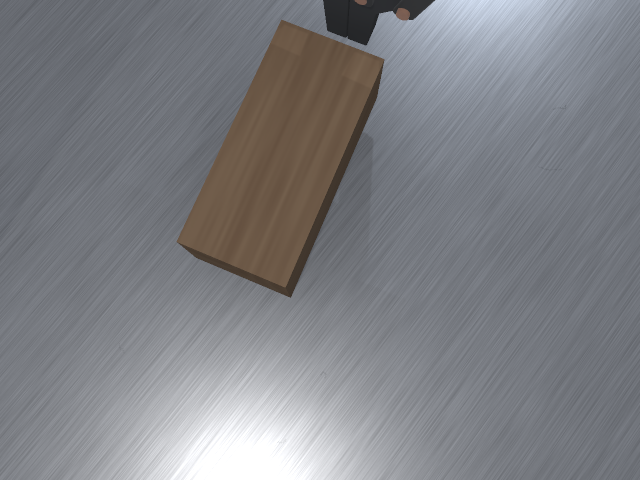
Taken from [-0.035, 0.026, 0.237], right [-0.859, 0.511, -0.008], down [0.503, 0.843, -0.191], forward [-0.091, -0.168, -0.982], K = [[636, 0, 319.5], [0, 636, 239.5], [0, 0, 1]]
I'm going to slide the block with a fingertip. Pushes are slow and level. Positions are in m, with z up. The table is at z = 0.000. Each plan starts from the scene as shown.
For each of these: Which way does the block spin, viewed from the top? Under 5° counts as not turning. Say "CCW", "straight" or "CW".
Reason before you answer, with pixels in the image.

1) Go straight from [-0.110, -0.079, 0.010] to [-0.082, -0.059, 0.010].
Center of mass: [286, 162]
Path: [351, 27] to [317, 102]
The line of the push goes through the center of mass.
That leaves almost no lever to turn it.
Answer: straight

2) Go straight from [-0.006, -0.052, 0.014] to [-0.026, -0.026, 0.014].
Center of mass: [286, 162]
Path: [146, 215] to [228, 249]
Looking along the push, its line passes 0.037 m right of the center of mass.
Pushing on the right turns it counterclockwise.
Answer: CCW

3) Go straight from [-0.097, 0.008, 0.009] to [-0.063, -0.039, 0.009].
Center of mass: [286, 162]
Path: [445, 232] to [300, 173]
The line of the push goes through the center of mass.
That leaves almost no lever to turn it.
Answer: straight

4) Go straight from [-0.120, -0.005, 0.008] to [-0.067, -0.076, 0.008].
Center of mass: [286, 162]
Path: [478, 174] to [261, 88]
Looking along the push, its line passes 0.026 m right of the center of mass.
Pushing on the right turns it counterclockwise.
Answer: CCW

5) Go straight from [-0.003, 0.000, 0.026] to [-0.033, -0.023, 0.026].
Center of mass: [286, 162]
Path: [199, 345] to [246, 241]
The line of the push goes through the center of mass.
That leaves almost no lever to turn it.
Answer: straight

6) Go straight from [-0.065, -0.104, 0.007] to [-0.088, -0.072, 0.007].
Center of mass: [286, 162]
Path: [221, 37] to [312, 72]
Looking along the push, its line passes 0.040 m left of the center of mass.
Pushing on the left turns it clockwise.
Answer: CW
